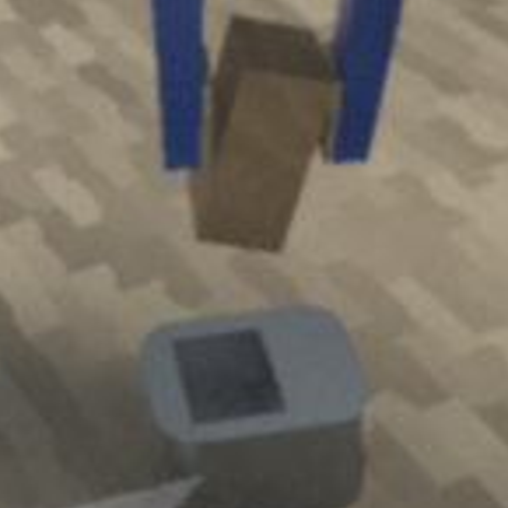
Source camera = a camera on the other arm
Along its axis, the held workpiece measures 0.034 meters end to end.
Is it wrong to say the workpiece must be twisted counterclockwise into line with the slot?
No
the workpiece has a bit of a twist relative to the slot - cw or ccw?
cw
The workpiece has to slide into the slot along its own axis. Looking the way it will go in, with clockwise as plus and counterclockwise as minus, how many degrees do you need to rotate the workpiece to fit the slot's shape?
-7°
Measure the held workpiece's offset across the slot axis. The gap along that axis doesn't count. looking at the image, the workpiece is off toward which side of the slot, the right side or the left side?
the right side
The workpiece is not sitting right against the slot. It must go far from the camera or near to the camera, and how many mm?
Far from the camera, by 4 mm.
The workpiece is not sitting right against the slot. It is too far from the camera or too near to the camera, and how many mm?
Too near to the camera, by 4 mm.
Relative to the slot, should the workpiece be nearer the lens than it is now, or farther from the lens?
Farther
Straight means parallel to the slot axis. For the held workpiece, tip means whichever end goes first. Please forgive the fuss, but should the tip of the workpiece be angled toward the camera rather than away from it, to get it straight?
No
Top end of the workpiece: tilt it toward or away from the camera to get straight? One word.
toward
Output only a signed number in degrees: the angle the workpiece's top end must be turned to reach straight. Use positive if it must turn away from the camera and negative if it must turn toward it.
-5
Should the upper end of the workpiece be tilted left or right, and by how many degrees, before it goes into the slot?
Left, 15 degrees
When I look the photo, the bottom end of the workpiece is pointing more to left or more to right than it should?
left
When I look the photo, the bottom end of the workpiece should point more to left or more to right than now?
right
